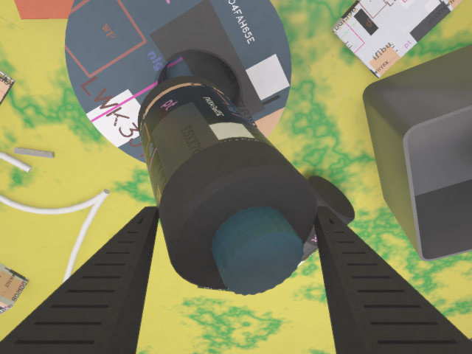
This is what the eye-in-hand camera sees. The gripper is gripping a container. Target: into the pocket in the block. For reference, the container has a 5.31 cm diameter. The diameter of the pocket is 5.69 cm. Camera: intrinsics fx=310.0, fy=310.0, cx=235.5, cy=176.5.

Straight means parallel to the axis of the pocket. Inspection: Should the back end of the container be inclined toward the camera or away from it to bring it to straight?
The back end should be inclined 8° away from the camera.
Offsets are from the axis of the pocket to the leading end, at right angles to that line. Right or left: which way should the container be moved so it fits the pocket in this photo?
right
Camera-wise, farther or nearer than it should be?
Farther
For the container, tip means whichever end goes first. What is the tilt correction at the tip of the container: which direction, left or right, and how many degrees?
Right, 19°
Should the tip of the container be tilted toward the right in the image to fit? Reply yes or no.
yes
